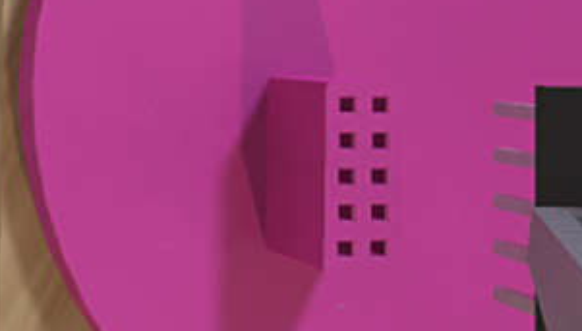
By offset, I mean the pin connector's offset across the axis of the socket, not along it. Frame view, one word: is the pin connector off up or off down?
up
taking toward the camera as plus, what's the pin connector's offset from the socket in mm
+3.8 mm
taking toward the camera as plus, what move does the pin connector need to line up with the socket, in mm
-3.8 mm
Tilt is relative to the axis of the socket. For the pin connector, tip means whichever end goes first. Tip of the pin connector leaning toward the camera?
No
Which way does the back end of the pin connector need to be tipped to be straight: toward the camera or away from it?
The back end needs to be tipped away from the camera.
